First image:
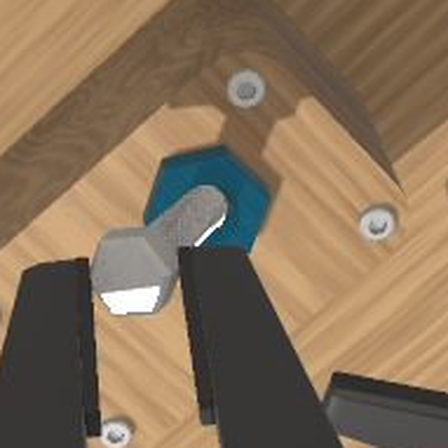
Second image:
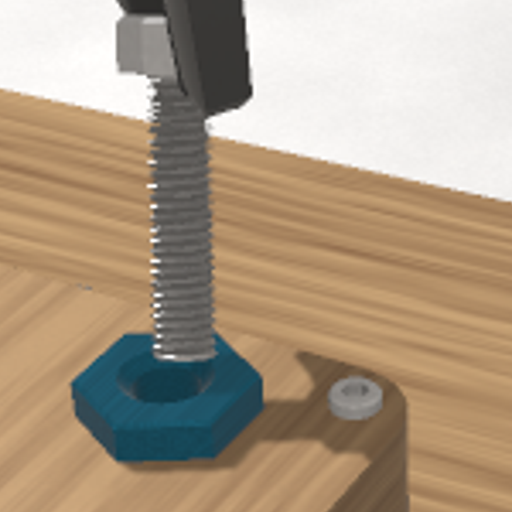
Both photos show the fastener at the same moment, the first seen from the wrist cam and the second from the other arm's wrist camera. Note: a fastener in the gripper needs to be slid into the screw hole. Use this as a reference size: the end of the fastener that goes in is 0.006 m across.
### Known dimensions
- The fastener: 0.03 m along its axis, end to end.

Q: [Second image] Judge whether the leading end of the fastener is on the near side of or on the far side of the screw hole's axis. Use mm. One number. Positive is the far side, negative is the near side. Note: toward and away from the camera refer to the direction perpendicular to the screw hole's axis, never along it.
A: 1
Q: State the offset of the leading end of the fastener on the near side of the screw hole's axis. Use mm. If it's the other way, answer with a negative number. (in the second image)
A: -1
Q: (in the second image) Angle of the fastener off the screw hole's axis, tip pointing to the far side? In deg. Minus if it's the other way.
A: -24
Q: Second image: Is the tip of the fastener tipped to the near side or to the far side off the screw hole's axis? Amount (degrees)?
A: Near side, 24 degrees
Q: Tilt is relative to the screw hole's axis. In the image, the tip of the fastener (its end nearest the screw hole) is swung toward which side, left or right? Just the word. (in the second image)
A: left
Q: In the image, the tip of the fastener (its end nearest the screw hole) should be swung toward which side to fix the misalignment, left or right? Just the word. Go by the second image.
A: right
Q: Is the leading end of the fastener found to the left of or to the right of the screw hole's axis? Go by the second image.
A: Right
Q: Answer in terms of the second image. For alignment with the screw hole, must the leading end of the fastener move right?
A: No
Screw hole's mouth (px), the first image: (207, 214)
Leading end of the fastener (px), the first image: (206, 206)
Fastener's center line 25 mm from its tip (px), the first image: (141, 265)
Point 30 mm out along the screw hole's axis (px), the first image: (228, 332)
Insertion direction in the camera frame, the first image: [-0.07, -0.54, 0.84]
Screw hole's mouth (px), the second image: (165, 375)
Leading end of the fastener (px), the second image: (184, 356)
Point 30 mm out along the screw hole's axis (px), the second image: (134, 71)
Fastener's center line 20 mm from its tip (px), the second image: (180, 131)
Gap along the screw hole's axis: 1 mm
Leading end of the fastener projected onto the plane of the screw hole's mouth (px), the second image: (185, 369)
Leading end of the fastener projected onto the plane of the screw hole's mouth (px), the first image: (205, 201)
